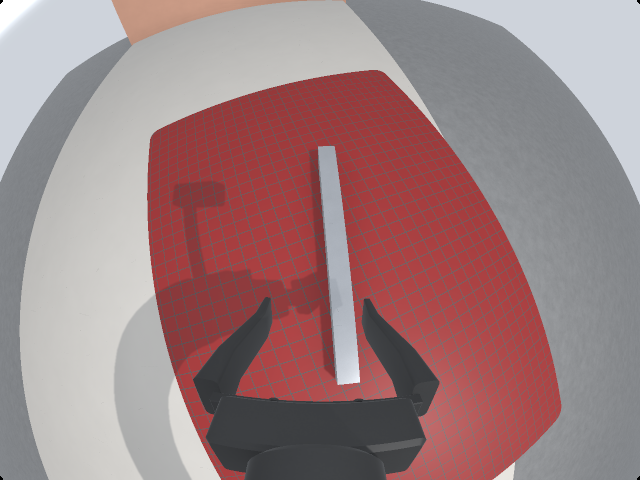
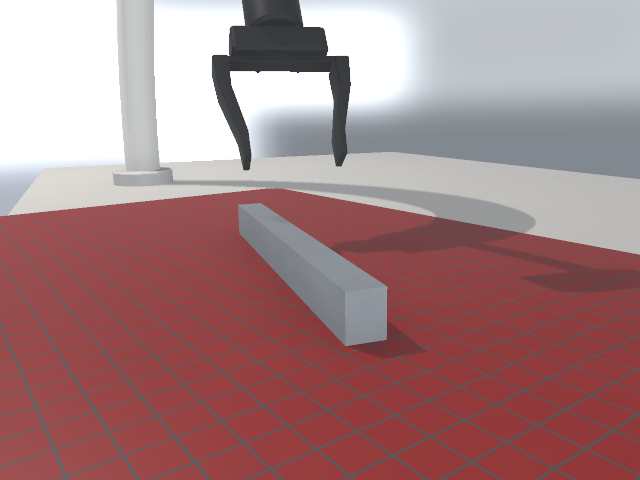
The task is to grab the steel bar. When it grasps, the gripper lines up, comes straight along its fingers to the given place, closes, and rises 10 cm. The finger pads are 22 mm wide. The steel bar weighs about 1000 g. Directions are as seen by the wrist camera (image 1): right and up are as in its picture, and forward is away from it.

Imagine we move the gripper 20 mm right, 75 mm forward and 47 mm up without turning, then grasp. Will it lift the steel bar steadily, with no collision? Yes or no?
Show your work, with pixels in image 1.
Open fingertips: (304, 245) and (370, 246)
Their height above the table: 13 mm
Way in: clear.
The fingers overlap it by 23 mm from their tips.
Width at the pads: 22 mm
Once gripped, the pads press on it about 5° from head-on.
Weight: about 1000 g
Center of mass: (336, 251)
The pads can hold that.
Answer: Yes

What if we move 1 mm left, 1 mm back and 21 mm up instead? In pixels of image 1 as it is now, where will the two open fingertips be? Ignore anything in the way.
(269, 282) and (361, 284)

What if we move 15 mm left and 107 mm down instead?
(263, 418) and (339, 421)
